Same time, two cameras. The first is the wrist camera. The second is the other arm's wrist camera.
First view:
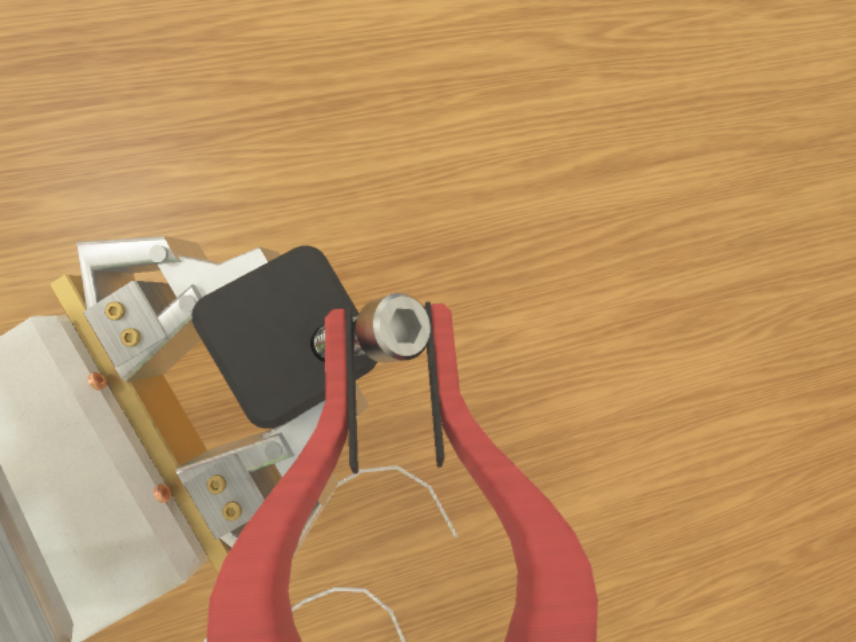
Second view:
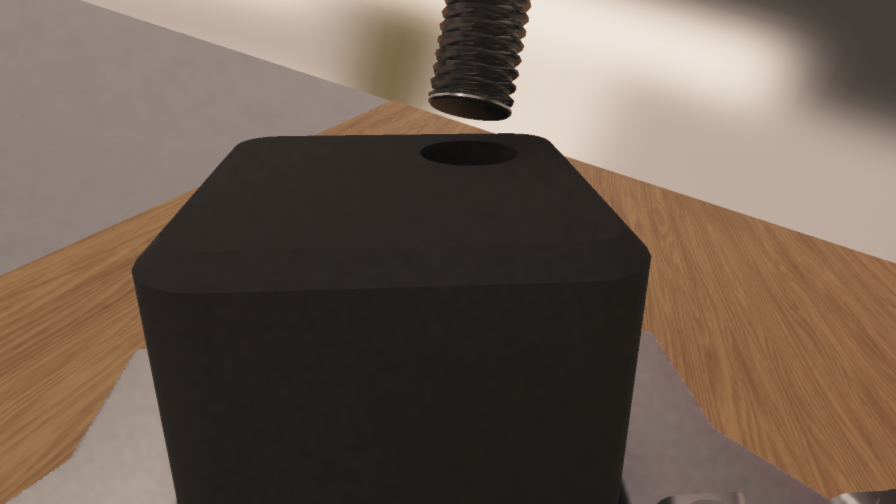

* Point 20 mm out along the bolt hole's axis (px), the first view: (329, 336)
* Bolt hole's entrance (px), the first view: (330, 343)
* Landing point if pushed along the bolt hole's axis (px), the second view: (468, 152)
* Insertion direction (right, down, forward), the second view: [0.00, 0.92, 0.39]
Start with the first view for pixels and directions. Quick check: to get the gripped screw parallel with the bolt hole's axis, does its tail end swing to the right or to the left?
Left
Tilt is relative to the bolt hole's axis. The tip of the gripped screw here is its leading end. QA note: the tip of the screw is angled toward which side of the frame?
Left
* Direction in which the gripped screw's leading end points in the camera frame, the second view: [-0.17, 0.99, -0.02]
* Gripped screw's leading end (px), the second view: (469, 110)
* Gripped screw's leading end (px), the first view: (329, 342)
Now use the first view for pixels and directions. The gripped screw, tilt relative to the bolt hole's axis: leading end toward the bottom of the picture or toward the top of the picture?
Down
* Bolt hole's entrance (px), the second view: (468, 152)
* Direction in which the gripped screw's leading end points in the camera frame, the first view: [-0.57, 0.12, 0.81]
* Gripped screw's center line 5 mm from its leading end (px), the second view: (478, 56)
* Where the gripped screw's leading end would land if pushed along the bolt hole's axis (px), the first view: (329, 343)
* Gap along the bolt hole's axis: 3.9 mm
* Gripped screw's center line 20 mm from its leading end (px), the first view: (373, 332)
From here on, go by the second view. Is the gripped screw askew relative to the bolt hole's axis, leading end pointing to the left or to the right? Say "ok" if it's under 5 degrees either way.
Left
